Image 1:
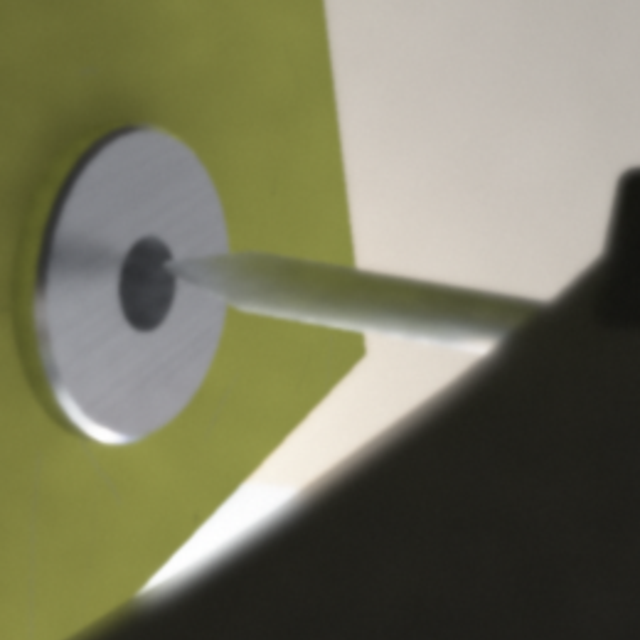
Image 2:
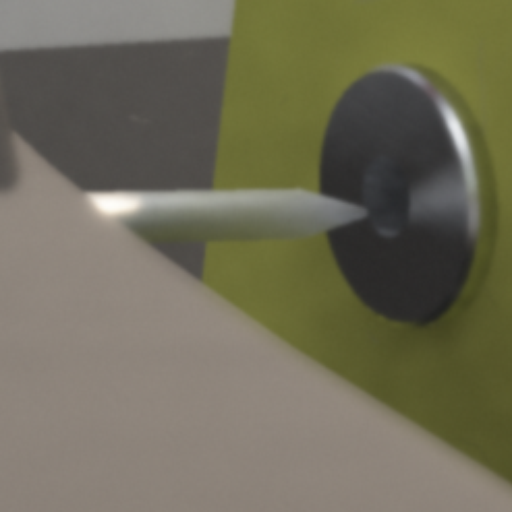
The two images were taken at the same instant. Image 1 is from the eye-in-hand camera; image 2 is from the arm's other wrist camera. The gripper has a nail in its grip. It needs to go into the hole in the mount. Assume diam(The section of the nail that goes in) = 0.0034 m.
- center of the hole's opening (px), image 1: (148, 284)
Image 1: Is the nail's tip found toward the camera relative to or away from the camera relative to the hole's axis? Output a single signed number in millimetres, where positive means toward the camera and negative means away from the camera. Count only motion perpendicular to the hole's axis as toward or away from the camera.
+0.4
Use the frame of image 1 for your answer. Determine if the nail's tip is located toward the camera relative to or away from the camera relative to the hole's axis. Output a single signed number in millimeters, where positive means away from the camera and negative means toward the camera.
-0.4
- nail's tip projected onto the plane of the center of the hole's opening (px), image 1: (145, 264)
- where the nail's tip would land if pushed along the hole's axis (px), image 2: (382, 211)
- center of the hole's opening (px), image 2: (385, 196)
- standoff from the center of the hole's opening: 1.3 mm
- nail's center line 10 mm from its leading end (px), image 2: (234, 215)
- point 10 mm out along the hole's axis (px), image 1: (311, 296)
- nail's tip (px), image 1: (166, 266)
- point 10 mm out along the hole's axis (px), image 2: (249, 207)
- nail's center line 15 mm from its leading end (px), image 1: (414, 309)
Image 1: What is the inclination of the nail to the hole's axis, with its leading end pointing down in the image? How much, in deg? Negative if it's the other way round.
-5
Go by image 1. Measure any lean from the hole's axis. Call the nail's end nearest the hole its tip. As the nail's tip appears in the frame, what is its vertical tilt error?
Tip tilted up
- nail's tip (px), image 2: (365, 212)
